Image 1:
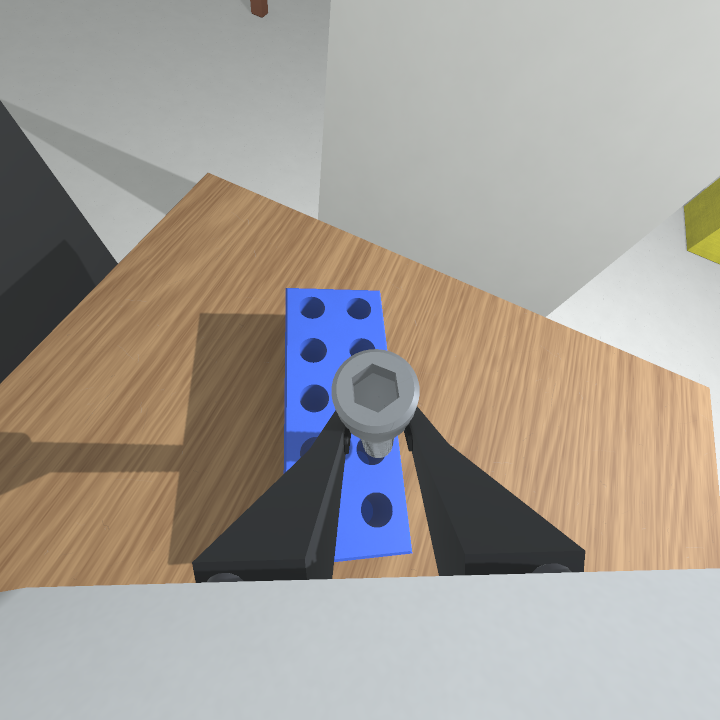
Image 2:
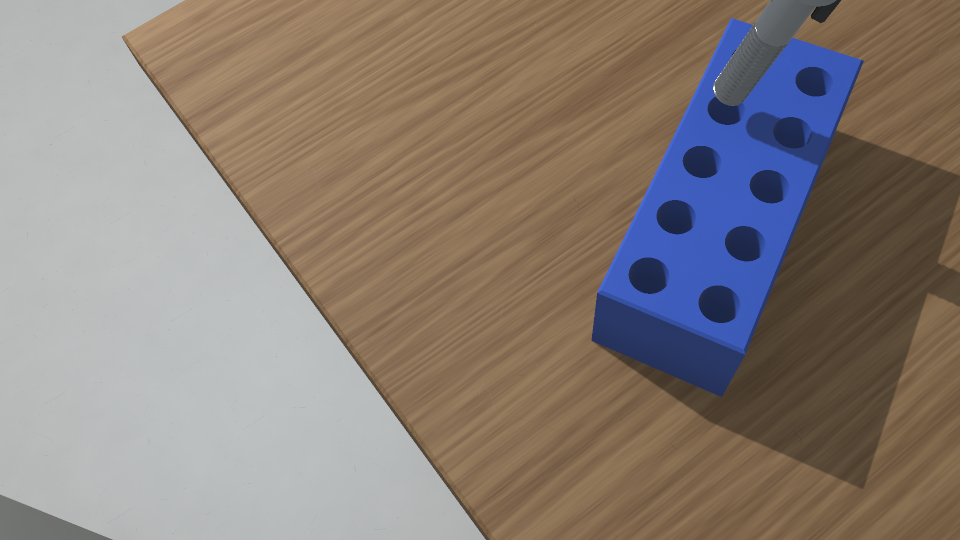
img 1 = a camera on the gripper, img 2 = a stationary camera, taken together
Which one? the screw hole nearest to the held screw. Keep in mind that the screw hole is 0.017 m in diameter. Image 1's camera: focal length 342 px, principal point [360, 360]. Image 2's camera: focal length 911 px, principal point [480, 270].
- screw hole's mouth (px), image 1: [371, 449]
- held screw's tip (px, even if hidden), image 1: [378, 443]
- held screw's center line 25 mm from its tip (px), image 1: [377, 434]
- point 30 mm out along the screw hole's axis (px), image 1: [383, 438]
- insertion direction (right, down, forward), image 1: [-0.16, 0.41, 0.90]
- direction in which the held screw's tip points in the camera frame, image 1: [0.06, 0.39, 0.92]
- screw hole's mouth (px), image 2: [726, 109]
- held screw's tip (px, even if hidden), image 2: [729, 91]
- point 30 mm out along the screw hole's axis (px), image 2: [738, 67]
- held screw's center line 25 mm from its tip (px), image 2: [752, 59]
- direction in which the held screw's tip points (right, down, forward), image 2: [-0.13, 0.35, 0.93]
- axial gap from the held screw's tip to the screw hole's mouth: 14.0 mm
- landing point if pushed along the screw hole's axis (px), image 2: [723, 110]
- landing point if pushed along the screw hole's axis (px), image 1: [372, 447]
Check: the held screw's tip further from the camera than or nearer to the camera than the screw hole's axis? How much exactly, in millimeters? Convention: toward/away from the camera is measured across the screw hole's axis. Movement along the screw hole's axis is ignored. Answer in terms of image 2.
0.7 mm nearer
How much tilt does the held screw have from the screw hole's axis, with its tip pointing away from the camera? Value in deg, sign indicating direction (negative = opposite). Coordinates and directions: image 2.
1
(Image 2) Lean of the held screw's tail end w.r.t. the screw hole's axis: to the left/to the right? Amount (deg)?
12° right
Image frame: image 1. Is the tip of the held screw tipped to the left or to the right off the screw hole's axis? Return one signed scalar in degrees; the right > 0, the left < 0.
12
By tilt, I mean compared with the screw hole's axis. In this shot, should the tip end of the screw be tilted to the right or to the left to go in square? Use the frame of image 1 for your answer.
It should be tilted to the left.
